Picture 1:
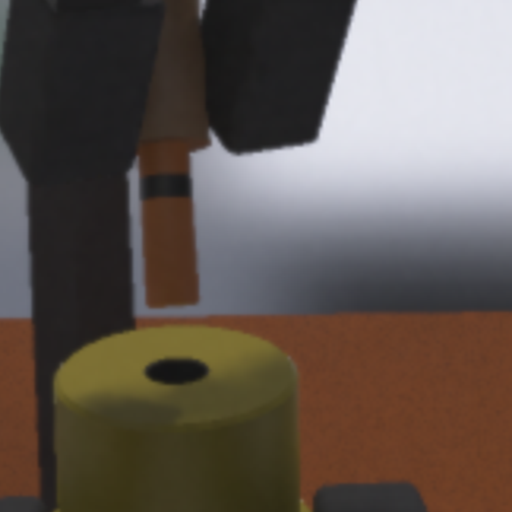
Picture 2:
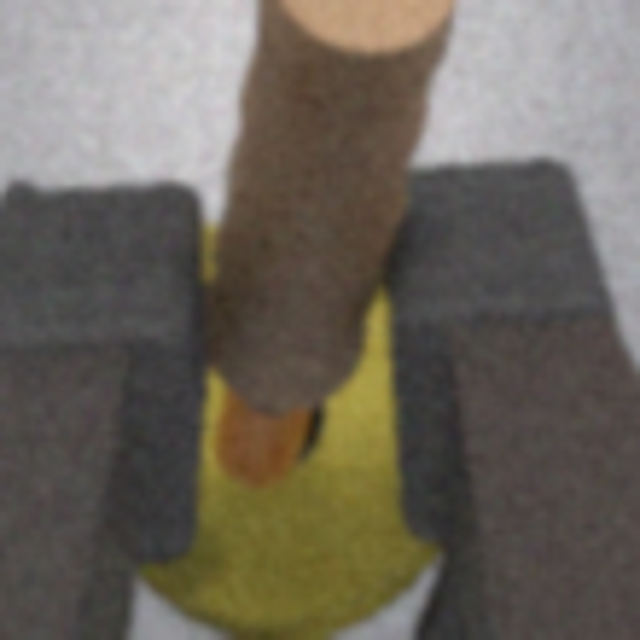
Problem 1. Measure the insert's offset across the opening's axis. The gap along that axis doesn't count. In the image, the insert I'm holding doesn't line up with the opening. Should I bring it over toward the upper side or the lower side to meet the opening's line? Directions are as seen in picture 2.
upper
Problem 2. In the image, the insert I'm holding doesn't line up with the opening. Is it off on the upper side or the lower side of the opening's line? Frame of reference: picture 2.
lower
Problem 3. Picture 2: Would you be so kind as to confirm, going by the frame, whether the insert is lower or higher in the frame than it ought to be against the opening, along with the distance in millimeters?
Lower, 1.4 mm
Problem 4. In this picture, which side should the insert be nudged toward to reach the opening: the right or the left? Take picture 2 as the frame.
It should be nudged toward the right.
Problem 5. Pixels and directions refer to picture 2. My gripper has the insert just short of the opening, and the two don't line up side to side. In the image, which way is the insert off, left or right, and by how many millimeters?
Left, 0.8 mm
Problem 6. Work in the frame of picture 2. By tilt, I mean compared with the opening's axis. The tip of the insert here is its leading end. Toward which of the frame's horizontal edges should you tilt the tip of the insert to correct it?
Toward the top edge
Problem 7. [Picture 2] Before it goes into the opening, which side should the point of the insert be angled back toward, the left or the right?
It should be angled back toward the right.
